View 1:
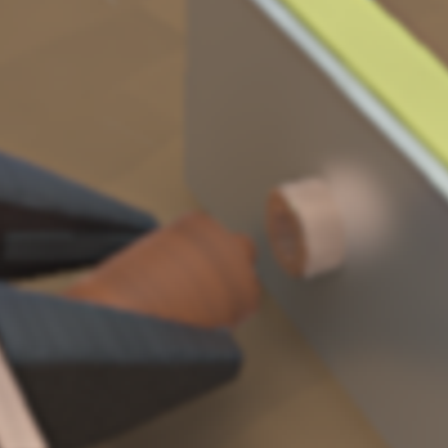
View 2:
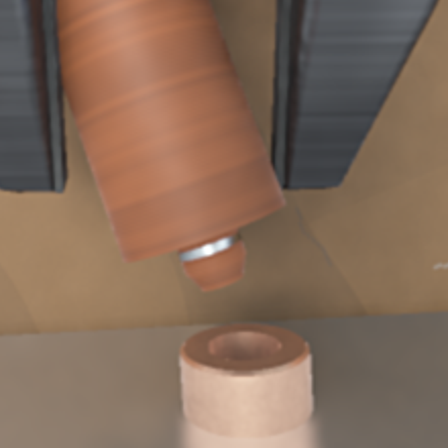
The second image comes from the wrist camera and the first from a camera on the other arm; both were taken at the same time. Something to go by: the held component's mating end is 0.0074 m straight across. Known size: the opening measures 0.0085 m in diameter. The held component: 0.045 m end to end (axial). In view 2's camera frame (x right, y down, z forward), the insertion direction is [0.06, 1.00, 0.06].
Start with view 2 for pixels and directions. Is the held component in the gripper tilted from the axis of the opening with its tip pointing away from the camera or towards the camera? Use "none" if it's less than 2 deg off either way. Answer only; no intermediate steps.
Towards

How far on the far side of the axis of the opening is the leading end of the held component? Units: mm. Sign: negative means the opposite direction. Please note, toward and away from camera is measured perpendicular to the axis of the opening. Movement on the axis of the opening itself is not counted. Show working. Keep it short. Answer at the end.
View 2: tip at (222, 282), opening at (243, 345)
View 1: tip at (247, 246), opening at (284, 233)
Let g be the gap along the axis, d the offset away from view 2's camera, and s the offset to the right in view 2
s ≈ -2.0 mm
In view 2 it looks 6.8 mm out along the axis: 0.93 g + 0.37 d = 6.8
In view 1 it looks 0.4 mm across the axis (down is positive): 0.73 d - 0.69 s = 0.4
Solving: g = 7.8 mm, d = -1.3 mm
=> -1.3

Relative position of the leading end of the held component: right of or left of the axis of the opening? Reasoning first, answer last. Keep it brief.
Tip at (222, 282), opening at (243, 345)
Gap along the axis ≈ 7.9 mm
Pushed straight in, it lands at (226, 350)
Its miss has a component of 17.4 px left
Scale that way ≈ 8.68 px/mm
Offset = 17.4 / 8.68 = 2.0 mm
=> Left

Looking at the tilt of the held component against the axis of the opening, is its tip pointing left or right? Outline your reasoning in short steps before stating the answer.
Tip at (222, 282)
30 mm back along its center line: (135, 39)
If it were straight, that would be at (207, 19)
The difference has a component of 75.7 px left
At about 8.67 px/mm, that's 75.7 / 8.67 = 8.7 mm
Its tail end leans asin(8.7 / 30) = 17° that way, so its tip points right
=> Right

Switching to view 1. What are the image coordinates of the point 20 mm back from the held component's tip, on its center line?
(151, 310)

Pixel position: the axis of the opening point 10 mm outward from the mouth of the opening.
(229, 248)

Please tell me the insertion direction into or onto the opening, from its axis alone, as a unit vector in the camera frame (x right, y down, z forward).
[0.90, -0.26, 0.35]

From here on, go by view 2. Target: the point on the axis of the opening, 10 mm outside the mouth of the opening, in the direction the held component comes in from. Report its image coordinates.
(239, 260)

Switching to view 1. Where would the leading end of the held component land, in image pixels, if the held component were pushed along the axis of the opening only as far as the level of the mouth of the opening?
(291, 234)
